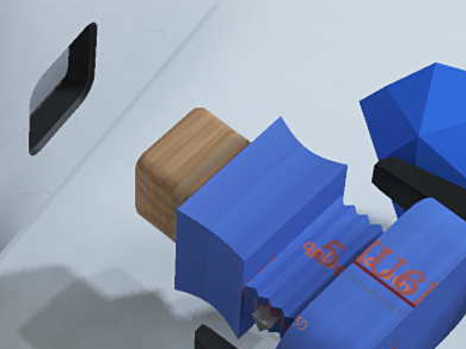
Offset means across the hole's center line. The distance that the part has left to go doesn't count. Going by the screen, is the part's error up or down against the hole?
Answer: The error is down on the screen.
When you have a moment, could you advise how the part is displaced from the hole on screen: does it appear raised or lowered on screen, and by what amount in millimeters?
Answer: Lowered, 2 mm
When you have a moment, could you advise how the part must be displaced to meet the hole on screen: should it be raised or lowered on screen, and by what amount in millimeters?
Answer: Raised, 2 mm
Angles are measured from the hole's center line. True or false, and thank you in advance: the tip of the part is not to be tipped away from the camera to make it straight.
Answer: True
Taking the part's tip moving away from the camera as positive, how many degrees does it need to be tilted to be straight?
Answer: -6°
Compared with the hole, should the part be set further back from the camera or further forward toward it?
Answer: Further forward
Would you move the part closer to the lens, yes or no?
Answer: Yes
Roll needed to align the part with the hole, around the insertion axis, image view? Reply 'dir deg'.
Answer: cw 4
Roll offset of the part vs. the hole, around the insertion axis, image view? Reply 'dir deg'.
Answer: ccw 4
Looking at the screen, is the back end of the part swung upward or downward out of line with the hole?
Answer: downward
